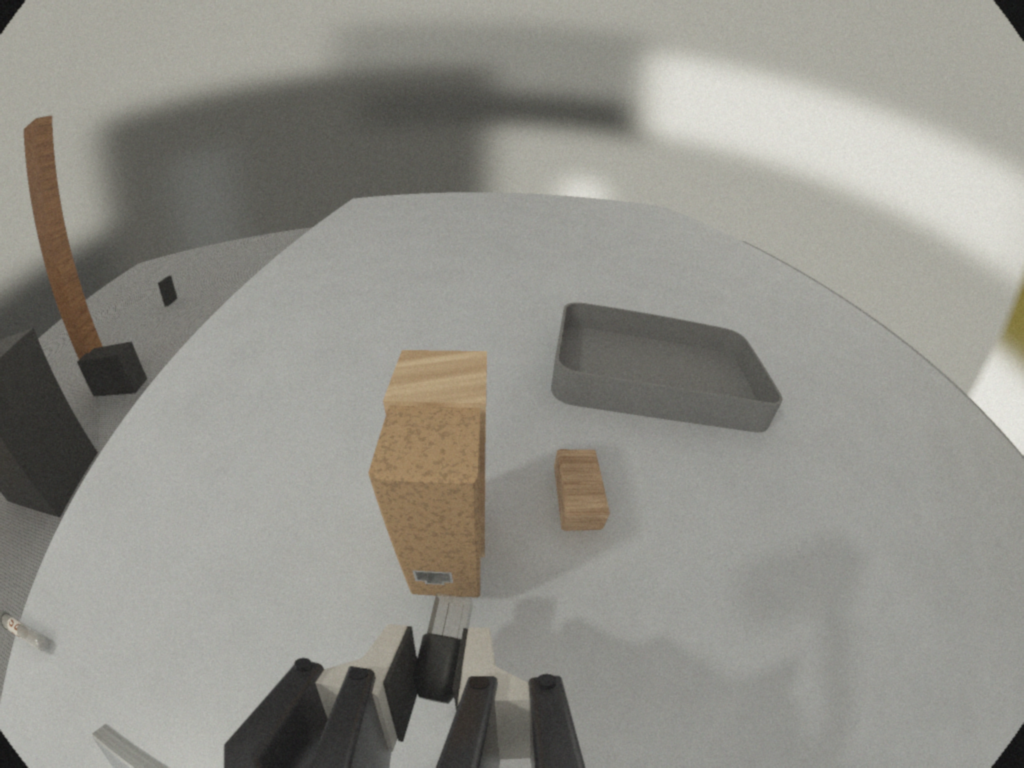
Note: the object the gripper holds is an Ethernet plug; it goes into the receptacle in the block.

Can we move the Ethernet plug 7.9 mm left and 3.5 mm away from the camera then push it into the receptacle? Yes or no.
No. Tilt the Ethernet plug's tail end 8.2° right and 3.7° towards the camera, pivoting on its leading end. Twist it 3.7° clockwise, as seen from its tail end. Then make that move, and slide it straight in.
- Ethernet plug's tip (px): [454, 598]
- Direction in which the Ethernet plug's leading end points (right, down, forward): [0.12, -0.61, 0.78]
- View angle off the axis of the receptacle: 65.0°
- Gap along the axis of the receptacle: 9.2 mm
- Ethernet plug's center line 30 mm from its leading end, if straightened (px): [451, 684]
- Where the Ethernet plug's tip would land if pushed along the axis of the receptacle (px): [456, 574]
